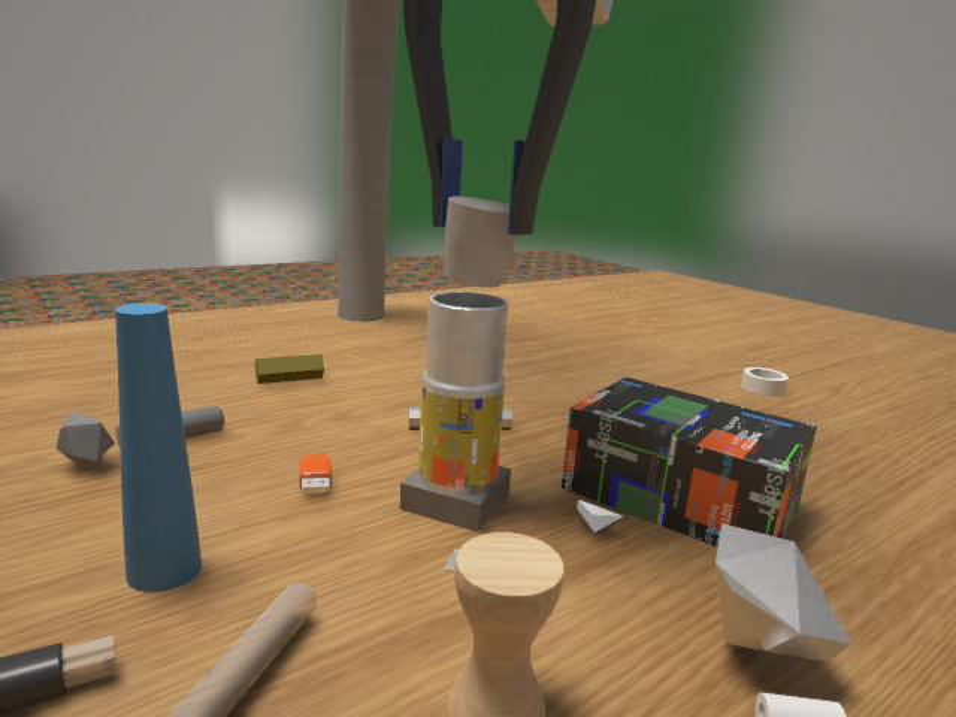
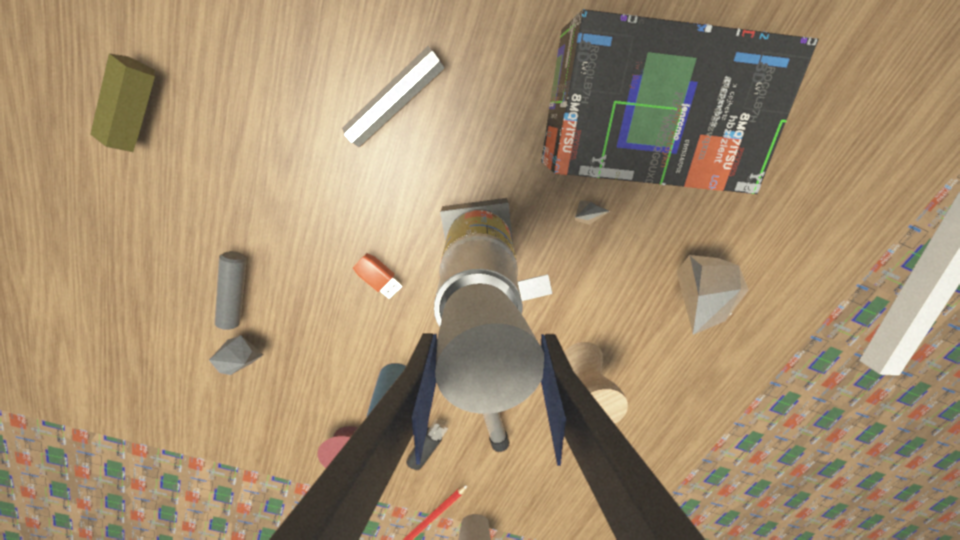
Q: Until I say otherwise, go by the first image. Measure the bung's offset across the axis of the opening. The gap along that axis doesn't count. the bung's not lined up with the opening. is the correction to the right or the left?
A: to the left
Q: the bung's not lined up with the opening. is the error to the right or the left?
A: to the right
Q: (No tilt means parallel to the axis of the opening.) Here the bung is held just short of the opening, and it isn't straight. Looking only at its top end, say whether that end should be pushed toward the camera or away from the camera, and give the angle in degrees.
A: Away from the camera, 4°
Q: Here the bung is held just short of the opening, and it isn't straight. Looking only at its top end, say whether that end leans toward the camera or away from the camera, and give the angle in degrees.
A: Toward the camera, 4°
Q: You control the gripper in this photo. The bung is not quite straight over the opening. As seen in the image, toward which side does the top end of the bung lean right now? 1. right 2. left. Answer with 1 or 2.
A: 1
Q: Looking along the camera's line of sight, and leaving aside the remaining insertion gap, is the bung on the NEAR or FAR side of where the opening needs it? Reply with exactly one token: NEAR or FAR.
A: FAR
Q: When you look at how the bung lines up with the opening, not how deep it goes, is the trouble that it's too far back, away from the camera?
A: Yes
